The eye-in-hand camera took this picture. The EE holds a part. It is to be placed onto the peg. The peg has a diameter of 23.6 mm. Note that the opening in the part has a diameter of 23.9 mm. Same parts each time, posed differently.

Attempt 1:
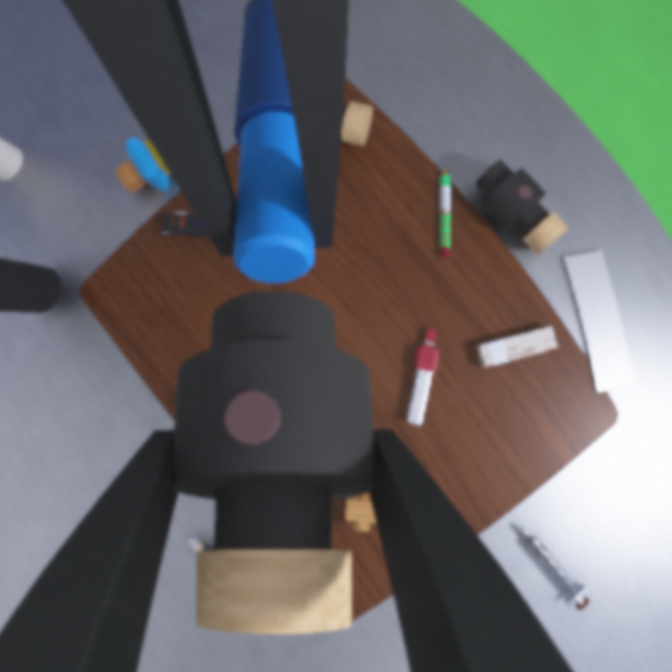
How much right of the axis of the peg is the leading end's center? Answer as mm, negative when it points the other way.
-0.1
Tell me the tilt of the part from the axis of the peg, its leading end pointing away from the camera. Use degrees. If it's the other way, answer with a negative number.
-2
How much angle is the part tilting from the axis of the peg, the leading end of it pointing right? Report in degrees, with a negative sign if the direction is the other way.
-1
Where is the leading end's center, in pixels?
(273, 320)

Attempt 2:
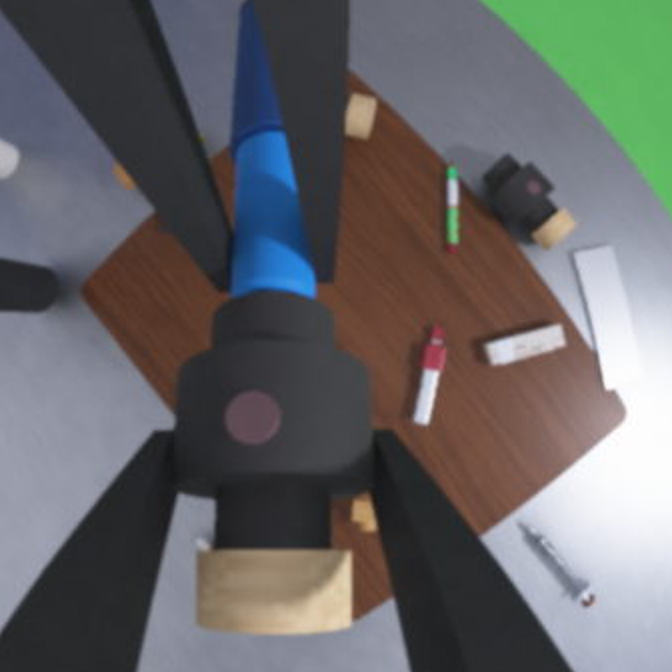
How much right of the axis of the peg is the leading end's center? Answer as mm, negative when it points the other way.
0.0
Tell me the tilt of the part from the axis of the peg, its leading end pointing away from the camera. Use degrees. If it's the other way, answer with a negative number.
0
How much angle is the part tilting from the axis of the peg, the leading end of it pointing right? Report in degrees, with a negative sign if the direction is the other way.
0
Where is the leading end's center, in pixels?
(273, 320)

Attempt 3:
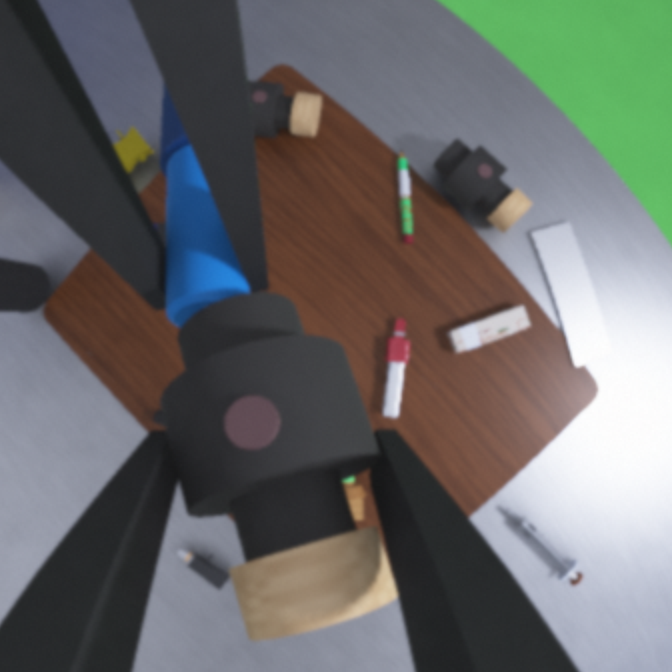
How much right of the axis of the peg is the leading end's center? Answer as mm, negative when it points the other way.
7.6
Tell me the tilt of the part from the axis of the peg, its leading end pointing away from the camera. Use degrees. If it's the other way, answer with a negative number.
1
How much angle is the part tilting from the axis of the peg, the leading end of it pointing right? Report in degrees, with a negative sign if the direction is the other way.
-11
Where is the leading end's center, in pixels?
(237, 325)

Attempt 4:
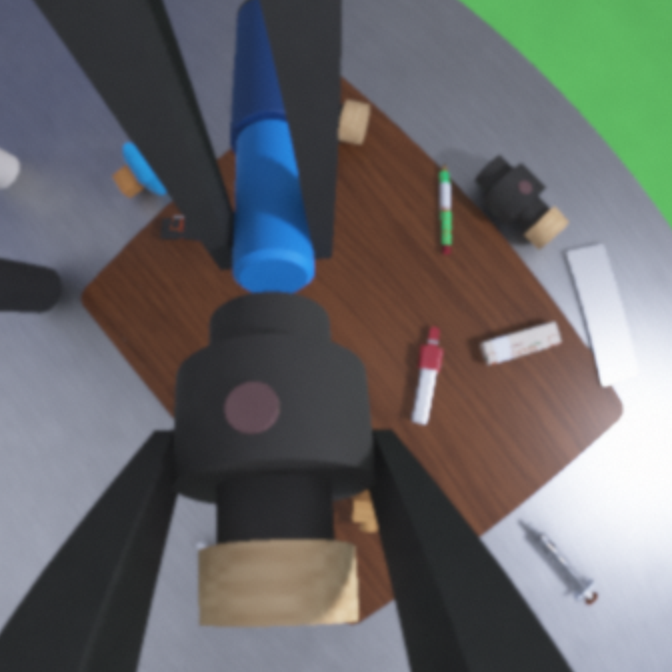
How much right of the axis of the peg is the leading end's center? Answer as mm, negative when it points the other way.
-1.5
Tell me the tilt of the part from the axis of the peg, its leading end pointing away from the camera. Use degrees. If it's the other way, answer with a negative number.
3
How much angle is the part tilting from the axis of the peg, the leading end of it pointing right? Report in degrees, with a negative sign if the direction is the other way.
-1
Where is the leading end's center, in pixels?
(269, 324)

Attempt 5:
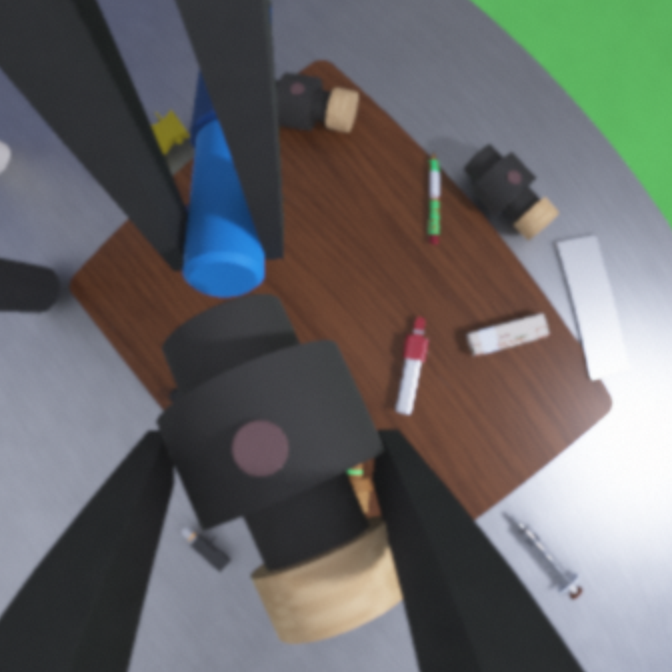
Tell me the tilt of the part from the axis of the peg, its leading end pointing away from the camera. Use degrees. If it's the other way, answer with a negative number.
-7
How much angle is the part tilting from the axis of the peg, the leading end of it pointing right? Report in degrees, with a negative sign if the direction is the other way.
-25
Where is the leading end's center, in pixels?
(221, 326)

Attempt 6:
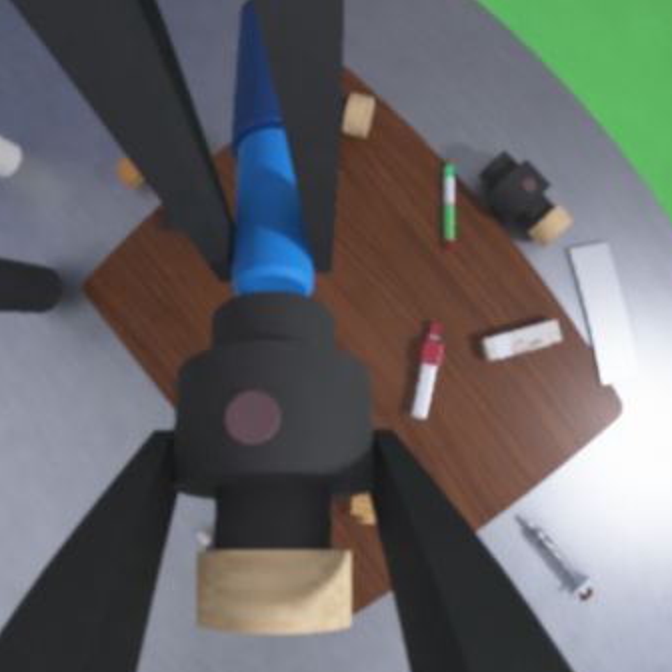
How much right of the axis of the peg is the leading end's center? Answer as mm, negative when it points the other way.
0.0
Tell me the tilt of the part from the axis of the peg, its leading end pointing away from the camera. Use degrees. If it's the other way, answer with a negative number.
0
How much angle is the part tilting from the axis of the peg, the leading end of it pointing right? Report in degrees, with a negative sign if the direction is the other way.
0
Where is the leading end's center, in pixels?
(273, 320)

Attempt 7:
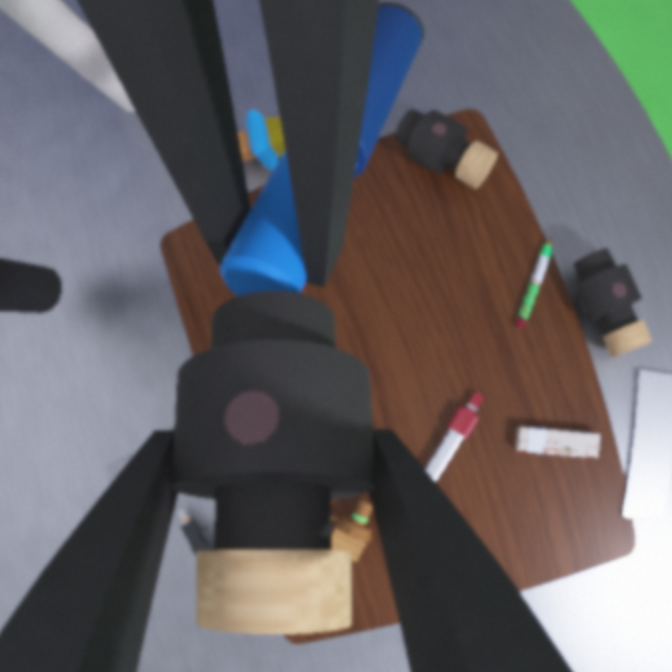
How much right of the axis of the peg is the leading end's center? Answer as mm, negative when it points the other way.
8.1
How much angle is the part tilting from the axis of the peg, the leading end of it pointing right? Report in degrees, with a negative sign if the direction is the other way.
-21
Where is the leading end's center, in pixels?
(273, 320)

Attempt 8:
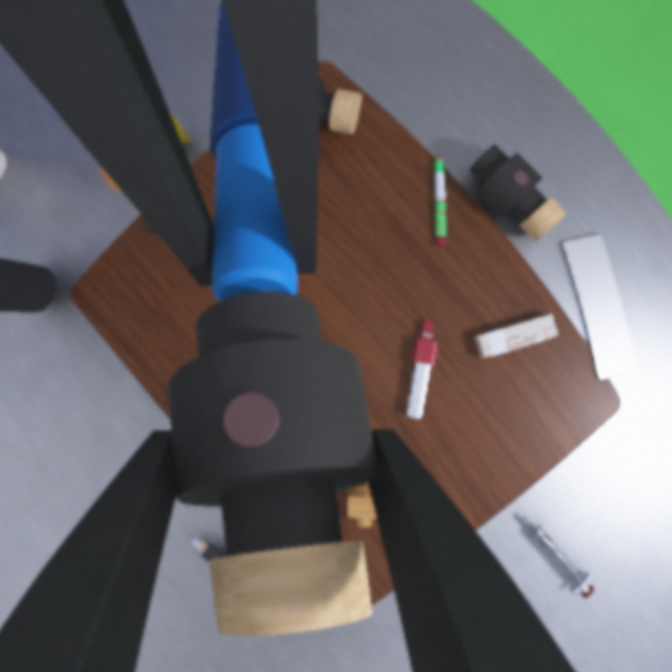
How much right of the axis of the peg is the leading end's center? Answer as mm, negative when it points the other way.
0.3
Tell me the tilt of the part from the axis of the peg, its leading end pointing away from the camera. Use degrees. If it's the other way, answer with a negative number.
0
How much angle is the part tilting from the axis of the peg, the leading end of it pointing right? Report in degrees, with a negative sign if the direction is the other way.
-5
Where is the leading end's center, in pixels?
(256, 321)
